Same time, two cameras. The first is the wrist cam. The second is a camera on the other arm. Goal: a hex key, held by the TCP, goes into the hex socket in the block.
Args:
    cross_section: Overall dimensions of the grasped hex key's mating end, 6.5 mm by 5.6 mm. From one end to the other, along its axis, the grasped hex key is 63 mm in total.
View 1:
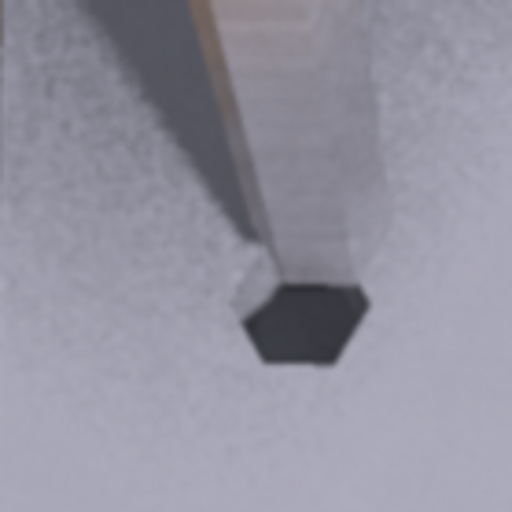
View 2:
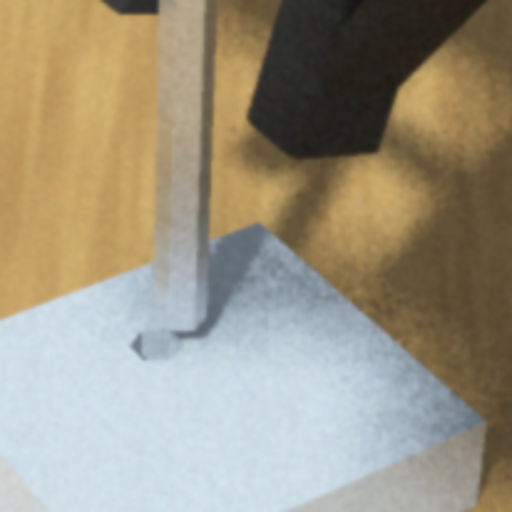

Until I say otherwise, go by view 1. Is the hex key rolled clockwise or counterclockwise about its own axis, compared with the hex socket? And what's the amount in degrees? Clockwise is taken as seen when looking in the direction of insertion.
0°
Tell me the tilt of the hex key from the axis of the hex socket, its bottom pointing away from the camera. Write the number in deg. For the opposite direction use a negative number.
-2
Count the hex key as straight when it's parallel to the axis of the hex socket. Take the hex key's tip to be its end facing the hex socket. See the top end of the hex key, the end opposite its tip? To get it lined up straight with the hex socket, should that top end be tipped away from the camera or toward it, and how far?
Toward the camera, 2 degrees.
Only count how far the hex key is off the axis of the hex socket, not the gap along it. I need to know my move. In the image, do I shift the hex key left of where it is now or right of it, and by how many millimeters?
Left of it, 1.7 mm
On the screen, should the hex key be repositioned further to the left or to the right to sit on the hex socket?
It should be repositioned further to the left.
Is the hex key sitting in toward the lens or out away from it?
out
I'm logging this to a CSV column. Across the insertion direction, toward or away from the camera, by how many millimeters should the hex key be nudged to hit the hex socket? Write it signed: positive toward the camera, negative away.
2.2
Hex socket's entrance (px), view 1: (300, 303)
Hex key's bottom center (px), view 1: (323, 227)
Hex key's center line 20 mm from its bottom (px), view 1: (284, 45)
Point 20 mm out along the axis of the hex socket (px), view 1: (271, 156)
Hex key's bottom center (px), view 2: (179, 319)
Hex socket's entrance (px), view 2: (157, 344)
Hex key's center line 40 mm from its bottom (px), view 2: (187, 28)
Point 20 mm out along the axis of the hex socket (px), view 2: (157, 211)
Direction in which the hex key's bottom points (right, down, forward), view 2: [-0.01, 0.80, 0.60]
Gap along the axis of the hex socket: 0.37 cm
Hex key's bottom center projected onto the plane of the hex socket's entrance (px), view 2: (179, 343)
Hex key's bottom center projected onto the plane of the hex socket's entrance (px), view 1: (327, 252)
